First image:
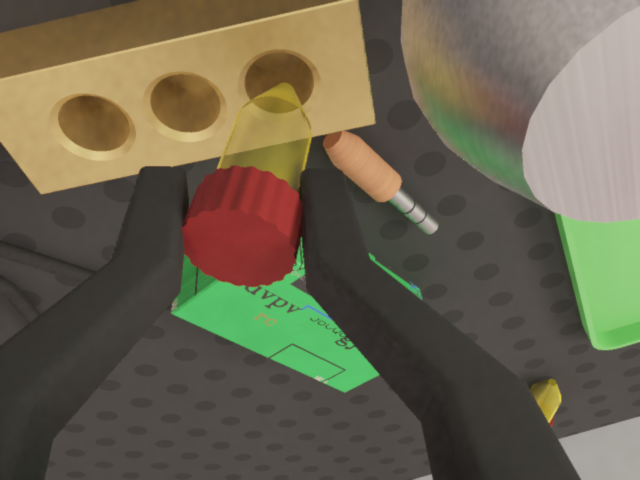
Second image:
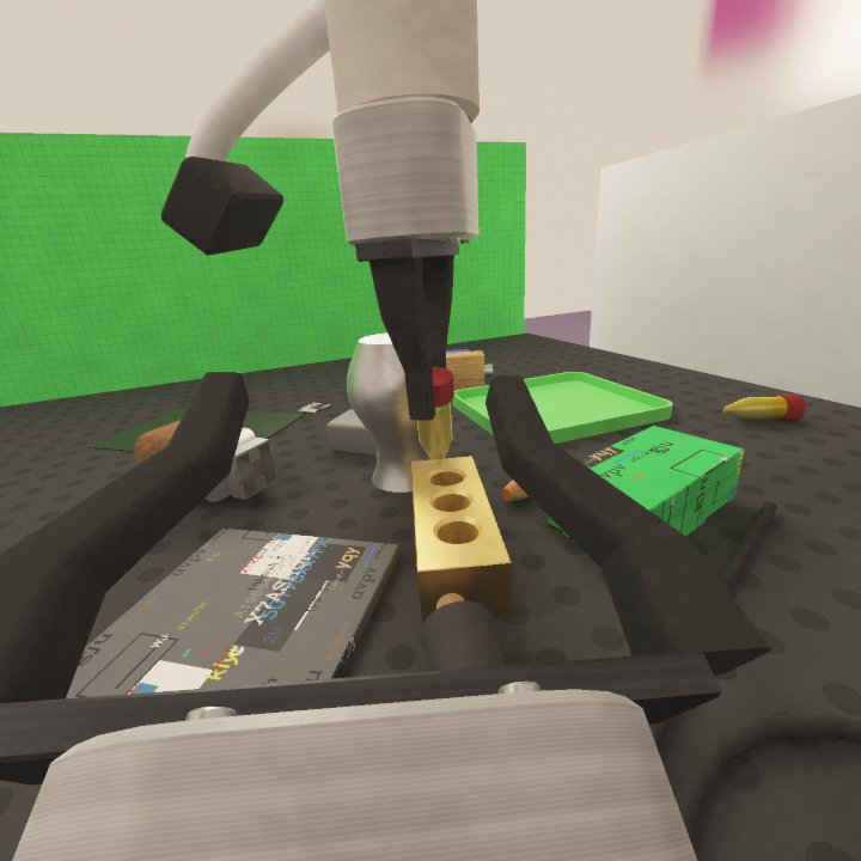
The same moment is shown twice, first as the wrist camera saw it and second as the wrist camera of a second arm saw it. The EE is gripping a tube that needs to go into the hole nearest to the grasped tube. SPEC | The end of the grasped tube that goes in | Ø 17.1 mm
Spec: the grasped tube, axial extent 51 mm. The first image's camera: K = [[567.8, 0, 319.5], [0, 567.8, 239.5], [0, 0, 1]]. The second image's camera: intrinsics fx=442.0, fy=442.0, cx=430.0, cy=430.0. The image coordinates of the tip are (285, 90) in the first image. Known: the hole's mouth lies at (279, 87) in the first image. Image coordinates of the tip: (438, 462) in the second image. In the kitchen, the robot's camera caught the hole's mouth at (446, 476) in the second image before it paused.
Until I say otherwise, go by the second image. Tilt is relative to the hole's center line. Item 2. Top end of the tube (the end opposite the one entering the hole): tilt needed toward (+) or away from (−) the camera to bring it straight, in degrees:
-13°
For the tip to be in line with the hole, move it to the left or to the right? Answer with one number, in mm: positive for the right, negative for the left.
+3.9
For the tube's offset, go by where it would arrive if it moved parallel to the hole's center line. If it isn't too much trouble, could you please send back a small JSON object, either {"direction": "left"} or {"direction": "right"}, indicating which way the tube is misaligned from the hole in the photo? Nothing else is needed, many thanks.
{"direction": "left"}
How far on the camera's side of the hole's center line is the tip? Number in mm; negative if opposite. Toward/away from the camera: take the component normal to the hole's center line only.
-1.7
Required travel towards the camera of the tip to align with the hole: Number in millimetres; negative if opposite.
+1.7
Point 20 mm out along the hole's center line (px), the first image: (283, 136)
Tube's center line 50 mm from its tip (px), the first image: (239, 246)
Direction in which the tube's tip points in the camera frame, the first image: [0.13, -0.74, 0.66]
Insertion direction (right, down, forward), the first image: [-0.09, -0.73, 0.67]
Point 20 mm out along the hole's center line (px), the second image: (444, 441)
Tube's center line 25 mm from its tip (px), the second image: (434, 423)
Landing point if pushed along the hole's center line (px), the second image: (438, 475)
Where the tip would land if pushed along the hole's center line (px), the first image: (283, 73)
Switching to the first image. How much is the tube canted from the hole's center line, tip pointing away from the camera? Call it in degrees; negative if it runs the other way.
0
